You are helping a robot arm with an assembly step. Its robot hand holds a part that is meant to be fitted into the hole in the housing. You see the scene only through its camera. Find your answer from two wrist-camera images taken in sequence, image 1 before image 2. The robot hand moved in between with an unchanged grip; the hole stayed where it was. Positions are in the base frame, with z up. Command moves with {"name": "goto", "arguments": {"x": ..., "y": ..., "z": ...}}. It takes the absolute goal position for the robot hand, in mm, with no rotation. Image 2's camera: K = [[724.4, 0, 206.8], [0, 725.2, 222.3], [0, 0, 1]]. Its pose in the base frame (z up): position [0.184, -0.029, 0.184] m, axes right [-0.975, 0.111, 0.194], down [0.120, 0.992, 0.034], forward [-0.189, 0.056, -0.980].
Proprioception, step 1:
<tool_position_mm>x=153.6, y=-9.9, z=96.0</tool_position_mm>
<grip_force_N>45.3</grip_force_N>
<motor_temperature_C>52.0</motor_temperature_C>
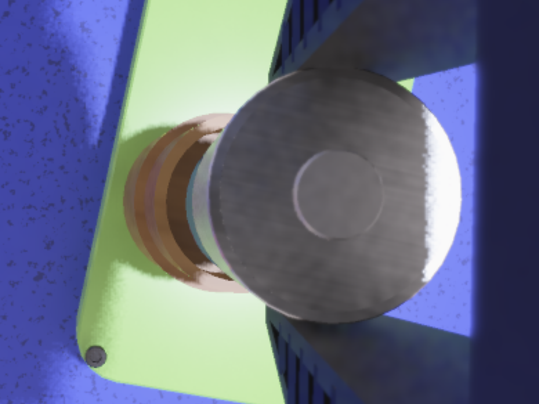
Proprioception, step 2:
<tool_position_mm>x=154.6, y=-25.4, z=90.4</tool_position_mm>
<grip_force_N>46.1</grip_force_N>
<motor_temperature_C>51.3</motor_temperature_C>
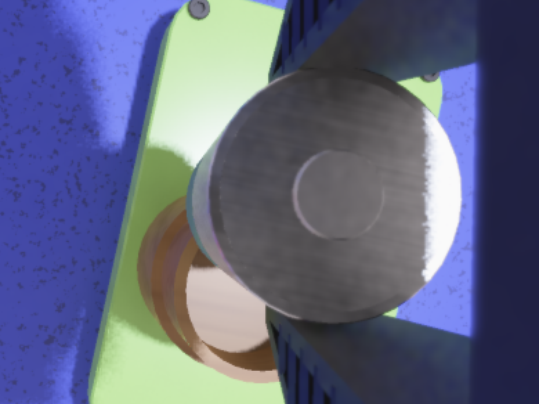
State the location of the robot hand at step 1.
x=153.6, y=-9.9, z=96.0
